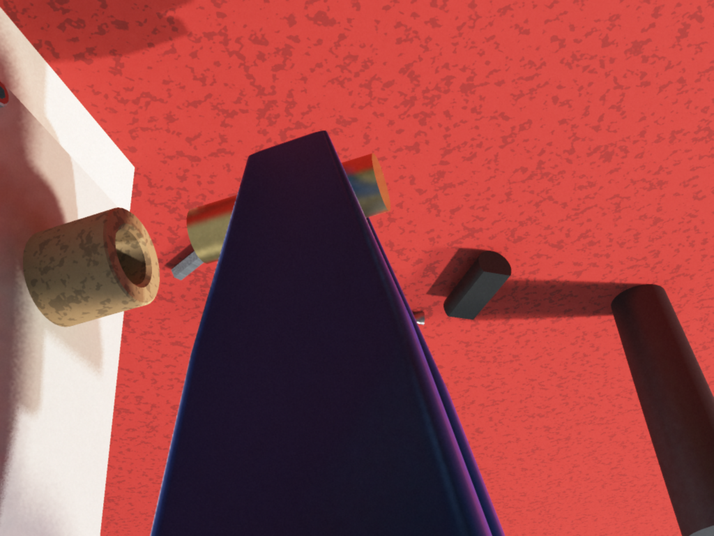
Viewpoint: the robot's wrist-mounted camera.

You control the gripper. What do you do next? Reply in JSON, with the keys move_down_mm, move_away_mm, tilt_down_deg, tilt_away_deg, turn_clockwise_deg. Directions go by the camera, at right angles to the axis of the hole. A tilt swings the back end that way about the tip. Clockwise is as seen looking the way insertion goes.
{"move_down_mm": -0.1, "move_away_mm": 0.1, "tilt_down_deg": 0, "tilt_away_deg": 0, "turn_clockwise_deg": 0}
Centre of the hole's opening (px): (134, 255)
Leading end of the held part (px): (200, 236)
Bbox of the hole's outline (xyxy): [117, 227, 149, 283]
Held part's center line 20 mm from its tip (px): (294, 208)
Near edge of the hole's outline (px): (120, 259)
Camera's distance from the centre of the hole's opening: 16.1 cm
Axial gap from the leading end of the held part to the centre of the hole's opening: 14.8 mm
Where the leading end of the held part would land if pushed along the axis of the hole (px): (134, 256)
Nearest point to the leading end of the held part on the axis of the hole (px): (200, 235)
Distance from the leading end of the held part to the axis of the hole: 0.1 mm
